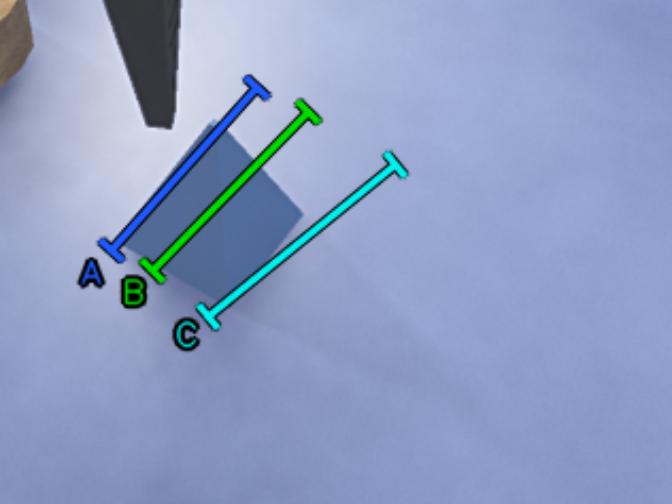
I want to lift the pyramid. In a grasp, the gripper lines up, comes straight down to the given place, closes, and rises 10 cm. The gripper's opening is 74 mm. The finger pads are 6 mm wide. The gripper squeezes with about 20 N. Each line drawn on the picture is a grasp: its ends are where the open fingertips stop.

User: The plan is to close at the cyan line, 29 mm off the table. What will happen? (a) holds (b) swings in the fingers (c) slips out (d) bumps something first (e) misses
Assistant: e
